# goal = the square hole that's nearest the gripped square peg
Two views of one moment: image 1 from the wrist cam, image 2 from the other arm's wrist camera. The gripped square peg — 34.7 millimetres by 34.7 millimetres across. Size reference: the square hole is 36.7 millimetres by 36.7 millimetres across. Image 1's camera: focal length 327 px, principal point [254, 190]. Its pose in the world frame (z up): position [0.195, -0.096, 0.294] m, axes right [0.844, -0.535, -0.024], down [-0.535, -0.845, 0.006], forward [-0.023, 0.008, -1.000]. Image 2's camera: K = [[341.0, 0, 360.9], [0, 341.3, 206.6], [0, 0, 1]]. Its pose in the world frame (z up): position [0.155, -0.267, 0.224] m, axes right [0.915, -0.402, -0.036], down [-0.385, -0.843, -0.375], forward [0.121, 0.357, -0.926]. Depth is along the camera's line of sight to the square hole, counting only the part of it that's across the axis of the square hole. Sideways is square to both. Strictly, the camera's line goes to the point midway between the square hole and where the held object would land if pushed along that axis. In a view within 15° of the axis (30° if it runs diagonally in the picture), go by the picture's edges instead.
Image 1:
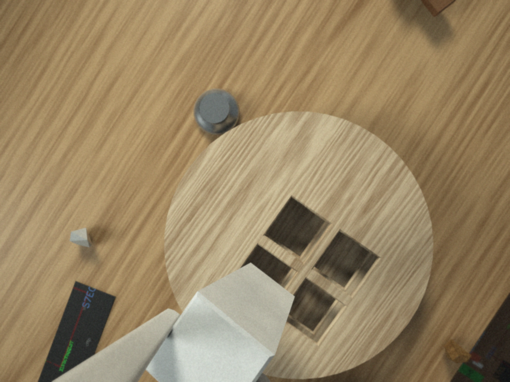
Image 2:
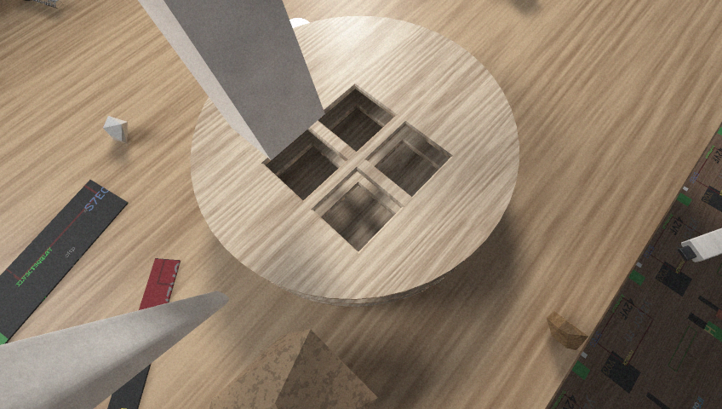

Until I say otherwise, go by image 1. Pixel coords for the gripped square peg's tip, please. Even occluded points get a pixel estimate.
[257, 300]
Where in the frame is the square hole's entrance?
[263, 277]
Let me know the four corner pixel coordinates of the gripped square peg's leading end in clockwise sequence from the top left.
[251, 265], [292, 296], [262, 337], [223, 305]
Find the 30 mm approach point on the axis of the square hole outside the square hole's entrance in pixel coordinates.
[263, 289]
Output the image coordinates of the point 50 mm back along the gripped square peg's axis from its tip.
[238, 323]
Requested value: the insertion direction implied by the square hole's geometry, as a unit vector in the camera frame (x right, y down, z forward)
[0.02, -0.01, 1.00]
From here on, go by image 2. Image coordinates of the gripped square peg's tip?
[278, 122]
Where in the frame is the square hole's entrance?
[304, 161]
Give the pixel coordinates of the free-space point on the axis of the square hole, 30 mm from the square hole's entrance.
[294, 133]
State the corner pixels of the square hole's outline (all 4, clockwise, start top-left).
[263, 163], [306, 126], [346, 160], [302, 200]
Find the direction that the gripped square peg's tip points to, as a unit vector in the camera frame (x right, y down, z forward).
[0.18, 0.49, 0.85]
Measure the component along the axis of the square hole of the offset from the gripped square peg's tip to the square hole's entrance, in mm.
43.4 mm
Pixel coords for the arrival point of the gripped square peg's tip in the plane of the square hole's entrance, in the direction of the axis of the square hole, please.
[296, 165]
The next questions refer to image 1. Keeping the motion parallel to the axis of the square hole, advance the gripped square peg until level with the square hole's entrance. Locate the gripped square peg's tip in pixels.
[258, 281]
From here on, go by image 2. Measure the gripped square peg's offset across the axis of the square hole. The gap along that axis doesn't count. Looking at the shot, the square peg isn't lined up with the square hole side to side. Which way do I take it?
Right
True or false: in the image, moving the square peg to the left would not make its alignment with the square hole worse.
False
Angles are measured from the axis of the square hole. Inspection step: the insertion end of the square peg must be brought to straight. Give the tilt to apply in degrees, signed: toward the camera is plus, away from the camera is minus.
-10.5°
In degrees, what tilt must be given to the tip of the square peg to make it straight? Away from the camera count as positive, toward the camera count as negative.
+10.5°
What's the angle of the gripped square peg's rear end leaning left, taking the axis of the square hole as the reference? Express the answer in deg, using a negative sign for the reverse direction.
4.8
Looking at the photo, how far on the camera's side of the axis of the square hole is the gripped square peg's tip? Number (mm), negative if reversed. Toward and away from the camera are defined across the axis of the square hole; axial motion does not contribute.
0.4
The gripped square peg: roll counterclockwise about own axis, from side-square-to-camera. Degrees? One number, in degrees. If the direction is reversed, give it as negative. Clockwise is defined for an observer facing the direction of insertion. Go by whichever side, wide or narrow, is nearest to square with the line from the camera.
17.8
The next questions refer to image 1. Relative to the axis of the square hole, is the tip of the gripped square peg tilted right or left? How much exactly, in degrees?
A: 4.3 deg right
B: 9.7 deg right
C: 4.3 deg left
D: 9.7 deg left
B
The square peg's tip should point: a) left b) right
a
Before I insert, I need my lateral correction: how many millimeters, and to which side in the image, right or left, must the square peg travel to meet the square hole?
4.3 mm, right
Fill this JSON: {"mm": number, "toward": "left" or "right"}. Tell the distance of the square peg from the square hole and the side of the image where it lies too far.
{"mm": 4.3, "toward": "left"}
